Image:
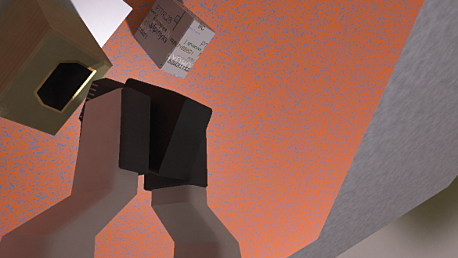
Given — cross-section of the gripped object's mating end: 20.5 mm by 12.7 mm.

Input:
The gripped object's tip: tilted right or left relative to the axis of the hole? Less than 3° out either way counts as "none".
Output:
left
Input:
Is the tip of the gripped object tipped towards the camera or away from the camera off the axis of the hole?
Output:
away
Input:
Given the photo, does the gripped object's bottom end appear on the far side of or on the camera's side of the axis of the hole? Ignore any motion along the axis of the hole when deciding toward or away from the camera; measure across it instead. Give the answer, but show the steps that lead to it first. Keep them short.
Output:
Tip at (98, 104), hole at (62, 84)
Gap along the axis ≈ 11.0 mm
Pushed straight in, it lands at (89, 87)
Its miss has a component of 13.6 px away from the camera
Scale that way ≈ 2.13 px/mm
Offset = 13.6 / 2.13 = 6.4 mm
=> far side
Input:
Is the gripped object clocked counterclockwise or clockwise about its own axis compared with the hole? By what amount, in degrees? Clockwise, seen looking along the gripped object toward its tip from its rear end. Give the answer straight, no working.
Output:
counterclockwise, 5°
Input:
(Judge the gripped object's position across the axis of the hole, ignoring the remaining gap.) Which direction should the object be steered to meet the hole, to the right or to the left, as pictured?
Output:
It should be steered to the left.
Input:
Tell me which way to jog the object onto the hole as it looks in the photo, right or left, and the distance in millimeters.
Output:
Left, 8.5 millimeters
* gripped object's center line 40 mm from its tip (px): (177, 136)
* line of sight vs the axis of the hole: 36°
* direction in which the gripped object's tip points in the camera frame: [-0.73, -0.27, 0.63]
